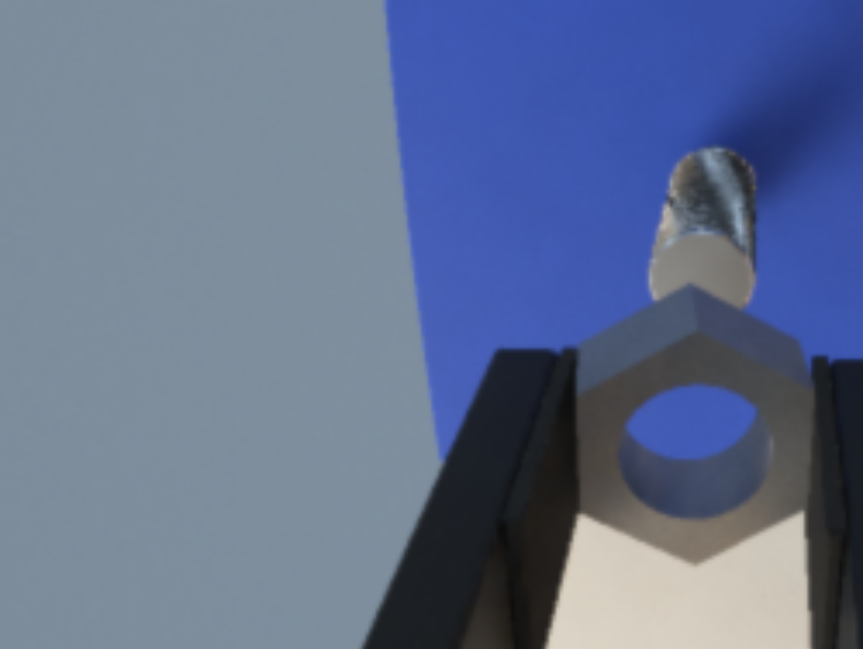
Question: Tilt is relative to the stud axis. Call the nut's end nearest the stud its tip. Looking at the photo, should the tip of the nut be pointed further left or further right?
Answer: It should be pointed further right.
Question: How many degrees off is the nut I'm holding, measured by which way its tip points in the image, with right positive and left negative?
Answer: -6°
